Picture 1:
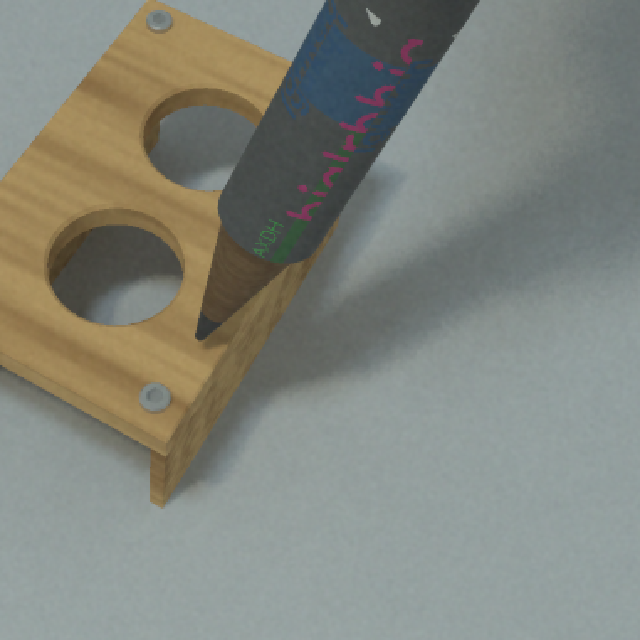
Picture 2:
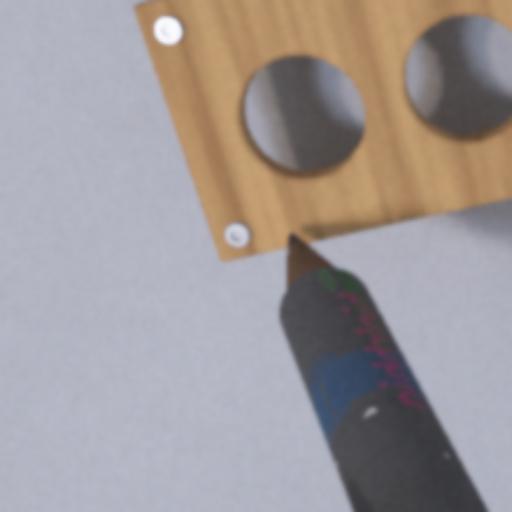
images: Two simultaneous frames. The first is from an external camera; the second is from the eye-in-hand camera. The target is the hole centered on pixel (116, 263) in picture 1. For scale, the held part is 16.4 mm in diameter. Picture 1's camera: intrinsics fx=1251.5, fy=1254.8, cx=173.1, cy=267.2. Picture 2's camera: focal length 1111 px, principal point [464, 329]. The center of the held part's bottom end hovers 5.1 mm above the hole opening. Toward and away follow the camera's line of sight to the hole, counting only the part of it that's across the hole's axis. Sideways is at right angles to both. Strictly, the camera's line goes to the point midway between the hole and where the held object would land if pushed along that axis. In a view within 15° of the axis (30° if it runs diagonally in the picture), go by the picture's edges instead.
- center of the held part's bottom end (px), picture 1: [199, 337]
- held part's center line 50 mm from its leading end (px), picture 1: [325, 126]
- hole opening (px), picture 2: [302, 119]
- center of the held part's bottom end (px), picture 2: [291, 236]
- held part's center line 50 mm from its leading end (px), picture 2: [352, 368]
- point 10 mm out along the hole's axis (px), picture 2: [295, 131]
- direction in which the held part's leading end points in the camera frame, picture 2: [-0.32, -0.49, 0.81]
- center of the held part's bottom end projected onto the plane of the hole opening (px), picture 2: [295, 228]
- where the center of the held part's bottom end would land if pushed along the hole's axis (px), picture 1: [198, 351]
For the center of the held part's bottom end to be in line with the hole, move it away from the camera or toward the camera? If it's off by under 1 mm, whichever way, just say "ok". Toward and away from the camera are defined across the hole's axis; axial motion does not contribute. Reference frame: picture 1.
away
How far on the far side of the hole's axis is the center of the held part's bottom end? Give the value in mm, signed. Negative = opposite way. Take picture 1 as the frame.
-17.0
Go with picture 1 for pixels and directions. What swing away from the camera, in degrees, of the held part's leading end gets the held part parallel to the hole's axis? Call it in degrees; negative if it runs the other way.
9
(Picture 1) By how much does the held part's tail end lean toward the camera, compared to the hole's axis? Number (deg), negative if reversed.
-9
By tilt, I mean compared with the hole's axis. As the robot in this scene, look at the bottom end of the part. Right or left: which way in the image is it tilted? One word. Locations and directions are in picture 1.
left
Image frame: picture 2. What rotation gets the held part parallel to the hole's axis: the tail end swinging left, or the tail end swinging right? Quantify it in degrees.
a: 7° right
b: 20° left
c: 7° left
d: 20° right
b
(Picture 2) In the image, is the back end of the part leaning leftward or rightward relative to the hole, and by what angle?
Rightward, 20°
